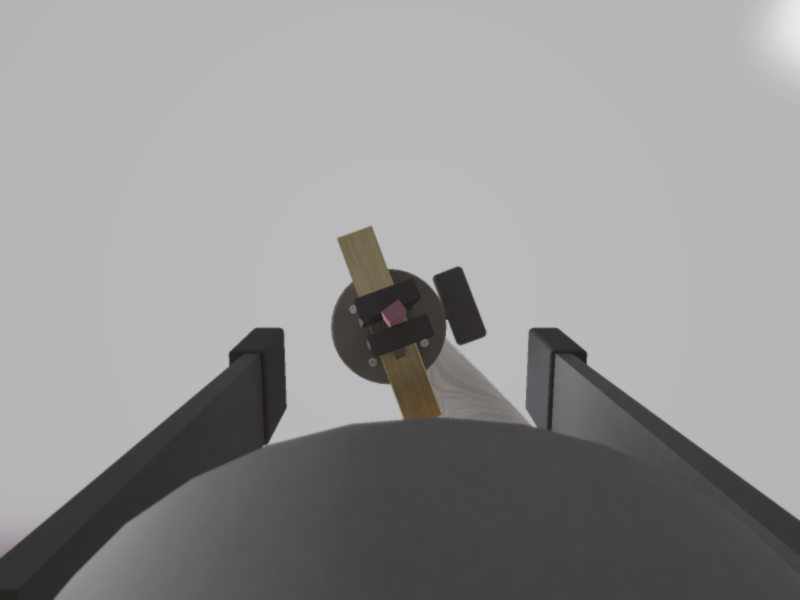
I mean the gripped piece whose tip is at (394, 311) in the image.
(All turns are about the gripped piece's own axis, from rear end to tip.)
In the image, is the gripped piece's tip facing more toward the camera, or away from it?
Toward
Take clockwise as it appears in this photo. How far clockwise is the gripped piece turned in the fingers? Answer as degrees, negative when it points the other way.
-16
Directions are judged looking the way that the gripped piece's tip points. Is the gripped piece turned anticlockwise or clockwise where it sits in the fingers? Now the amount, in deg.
Clockwise, 16°
